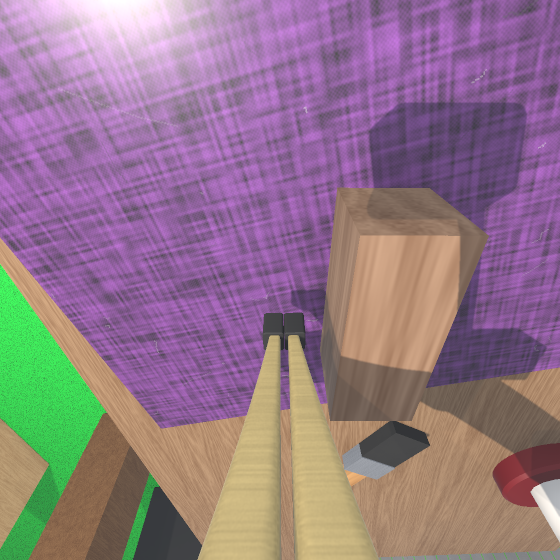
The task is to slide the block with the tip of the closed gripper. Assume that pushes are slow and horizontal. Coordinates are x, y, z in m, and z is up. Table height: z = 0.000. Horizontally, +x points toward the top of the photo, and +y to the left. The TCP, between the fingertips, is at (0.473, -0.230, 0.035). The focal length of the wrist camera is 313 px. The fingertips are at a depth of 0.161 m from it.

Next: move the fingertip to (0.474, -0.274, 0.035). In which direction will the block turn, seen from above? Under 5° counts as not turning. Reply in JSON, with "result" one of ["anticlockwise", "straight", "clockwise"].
{"result": "straight"}
